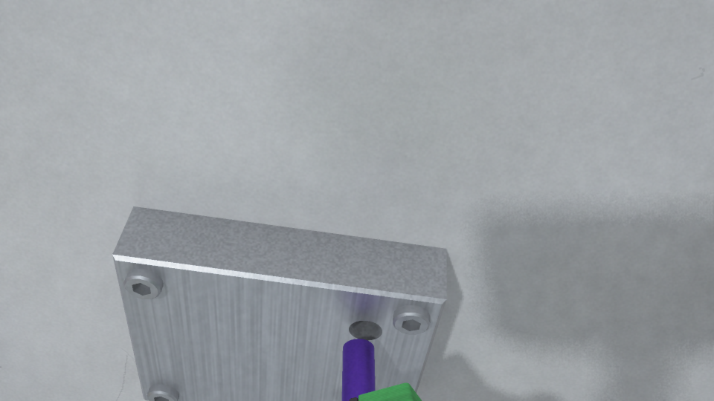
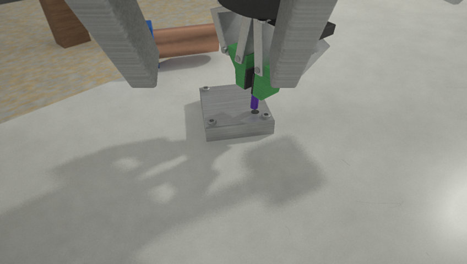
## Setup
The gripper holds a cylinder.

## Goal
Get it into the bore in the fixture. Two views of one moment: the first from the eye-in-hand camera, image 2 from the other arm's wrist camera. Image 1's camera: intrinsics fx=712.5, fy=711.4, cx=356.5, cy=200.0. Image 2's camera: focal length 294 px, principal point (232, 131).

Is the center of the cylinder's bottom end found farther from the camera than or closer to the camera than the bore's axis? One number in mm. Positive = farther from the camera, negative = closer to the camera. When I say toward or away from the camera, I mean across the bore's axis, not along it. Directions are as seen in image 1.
+0.6

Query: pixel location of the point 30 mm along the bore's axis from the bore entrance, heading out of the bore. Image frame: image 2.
(255, 76)

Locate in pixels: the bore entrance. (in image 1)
(365, 330)

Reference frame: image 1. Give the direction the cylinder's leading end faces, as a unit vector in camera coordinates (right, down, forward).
[0.00, -0.67, 0.75]

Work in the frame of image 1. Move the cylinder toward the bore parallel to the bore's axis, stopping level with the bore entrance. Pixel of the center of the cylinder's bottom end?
(360, 331)

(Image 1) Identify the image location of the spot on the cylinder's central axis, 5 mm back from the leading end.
(358, 370)

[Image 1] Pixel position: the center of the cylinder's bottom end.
(358, 348)

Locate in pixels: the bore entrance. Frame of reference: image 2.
(255, 111)

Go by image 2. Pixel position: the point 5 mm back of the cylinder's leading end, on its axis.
(254, 101)

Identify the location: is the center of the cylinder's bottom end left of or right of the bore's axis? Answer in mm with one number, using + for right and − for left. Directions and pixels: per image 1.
-1.0

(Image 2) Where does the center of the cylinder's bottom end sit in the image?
(254, 107)

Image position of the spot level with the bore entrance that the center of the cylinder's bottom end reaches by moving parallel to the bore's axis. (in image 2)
(253, 111)

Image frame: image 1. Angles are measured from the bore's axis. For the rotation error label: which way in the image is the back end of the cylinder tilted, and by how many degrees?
Right, 5°

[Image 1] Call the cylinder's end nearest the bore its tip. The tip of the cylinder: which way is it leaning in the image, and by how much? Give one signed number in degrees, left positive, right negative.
5°

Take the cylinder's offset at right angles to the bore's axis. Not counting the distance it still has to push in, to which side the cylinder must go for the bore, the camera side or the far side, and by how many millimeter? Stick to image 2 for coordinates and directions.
To the camera side, 0.8 mm.
